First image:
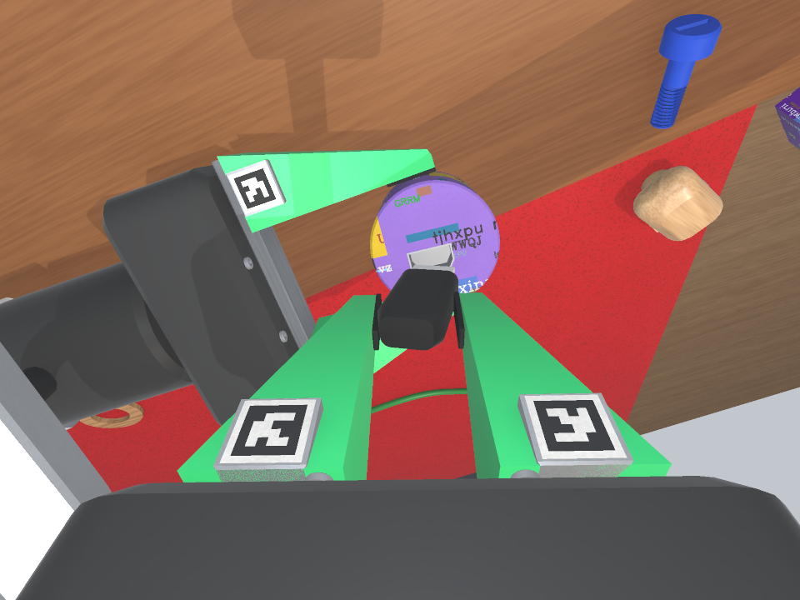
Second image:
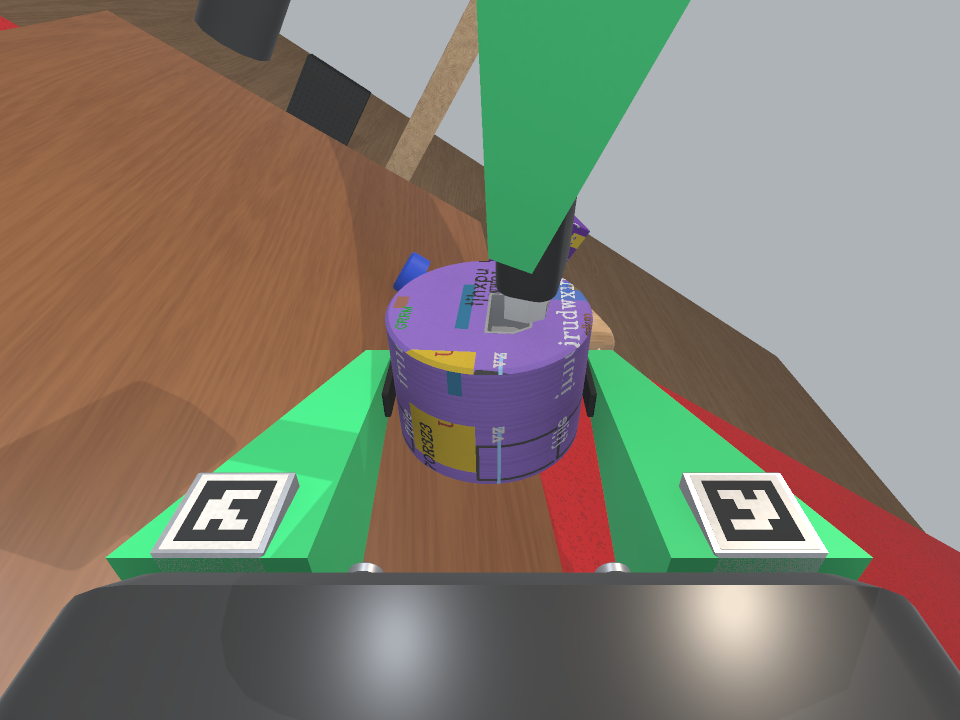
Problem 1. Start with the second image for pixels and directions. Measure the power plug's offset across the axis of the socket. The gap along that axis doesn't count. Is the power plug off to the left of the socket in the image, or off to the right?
It's off to the right.
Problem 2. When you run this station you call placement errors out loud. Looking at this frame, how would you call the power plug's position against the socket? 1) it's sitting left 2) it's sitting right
2
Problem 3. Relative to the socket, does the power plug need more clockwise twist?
No.
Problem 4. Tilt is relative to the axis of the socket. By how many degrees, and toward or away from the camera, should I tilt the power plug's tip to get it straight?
13.5 degrees, toward the camera.
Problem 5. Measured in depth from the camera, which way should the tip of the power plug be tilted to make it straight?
Toward the camera
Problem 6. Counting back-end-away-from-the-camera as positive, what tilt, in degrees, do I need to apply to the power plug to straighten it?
13.5 degrees
